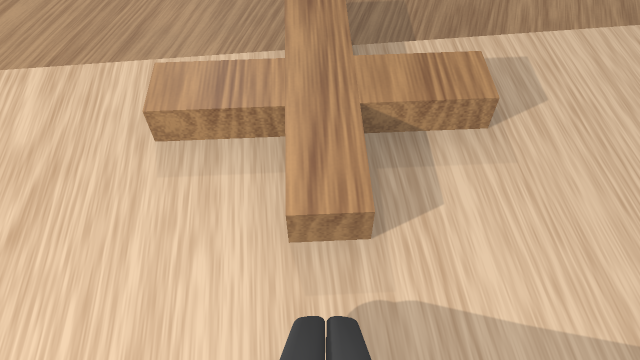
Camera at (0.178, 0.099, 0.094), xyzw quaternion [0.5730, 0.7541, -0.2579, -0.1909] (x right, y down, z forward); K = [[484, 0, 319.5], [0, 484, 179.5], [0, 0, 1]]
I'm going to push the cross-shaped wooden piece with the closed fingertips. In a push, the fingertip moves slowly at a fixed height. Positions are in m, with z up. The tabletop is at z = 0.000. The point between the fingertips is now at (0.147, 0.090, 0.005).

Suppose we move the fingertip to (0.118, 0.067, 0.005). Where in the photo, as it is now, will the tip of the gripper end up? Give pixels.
(260, 183)

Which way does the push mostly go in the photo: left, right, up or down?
up

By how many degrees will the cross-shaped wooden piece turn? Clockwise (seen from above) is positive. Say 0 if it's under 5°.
11
